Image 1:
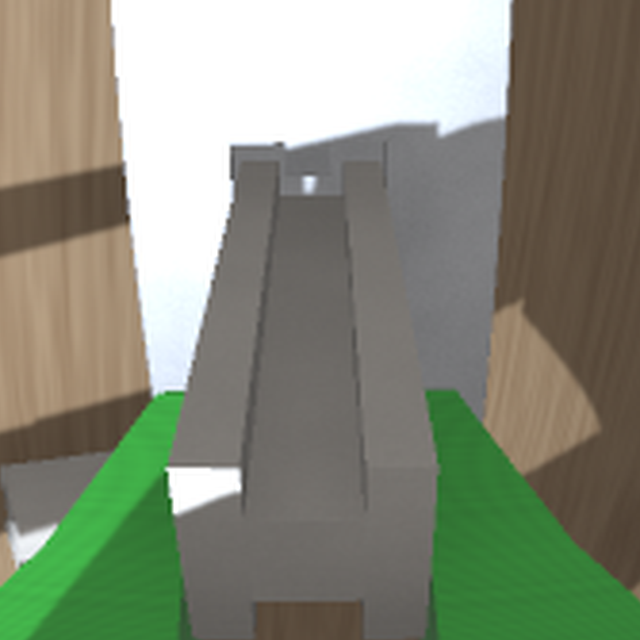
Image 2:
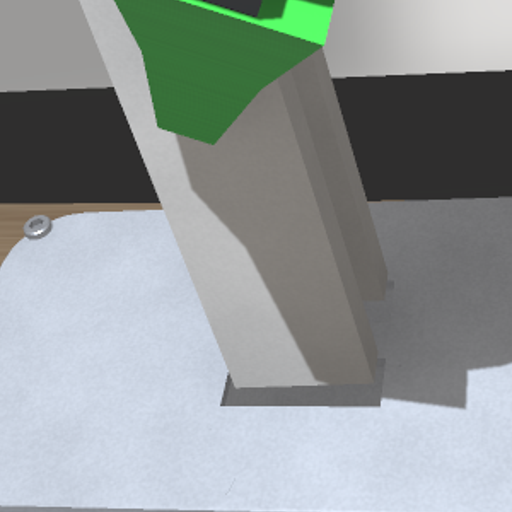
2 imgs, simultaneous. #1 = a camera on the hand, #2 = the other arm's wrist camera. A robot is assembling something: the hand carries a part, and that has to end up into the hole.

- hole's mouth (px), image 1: (309, 213)
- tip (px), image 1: (312, 225)
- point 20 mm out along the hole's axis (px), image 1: (308, 263)
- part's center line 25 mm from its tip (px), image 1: (310, 284)
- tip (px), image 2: (314, 328)
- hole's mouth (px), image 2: (310, 340)
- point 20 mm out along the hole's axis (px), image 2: (290, 265)
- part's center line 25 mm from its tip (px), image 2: (281, 233)
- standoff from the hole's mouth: 3 mm
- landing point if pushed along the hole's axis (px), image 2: (316, 338)
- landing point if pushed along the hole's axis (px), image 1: (312, 218)
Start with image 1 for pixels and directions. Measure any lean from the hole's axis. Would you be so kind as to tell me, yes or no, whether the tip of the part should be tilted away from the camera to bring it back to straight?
No
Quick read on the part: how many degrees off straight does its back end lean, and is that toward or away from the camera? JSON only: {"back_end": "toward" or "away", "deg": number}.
{"back_end": "toward", "deg": 3}
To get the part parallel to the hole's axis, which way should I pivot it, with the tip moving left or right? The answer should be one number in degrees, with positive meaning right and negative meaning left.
0
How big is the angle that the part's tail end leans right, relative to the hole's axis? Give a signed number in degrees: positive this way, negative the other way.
0
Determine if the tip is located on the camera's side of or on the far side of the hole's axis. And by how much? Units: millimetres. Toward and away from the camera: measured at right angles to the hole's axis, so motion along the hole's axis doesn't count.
1 mm to the far side
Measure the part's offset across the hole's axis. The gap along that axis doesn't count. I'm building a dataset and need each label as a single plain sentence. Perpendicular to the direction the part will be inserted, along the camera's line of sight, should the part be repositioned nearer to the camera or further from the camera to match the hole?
It should be repositioned nearer to the camera.
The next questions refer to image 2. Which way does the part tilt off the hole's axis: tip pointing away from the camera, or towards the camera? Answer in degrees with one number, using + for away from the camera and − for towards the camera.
-1
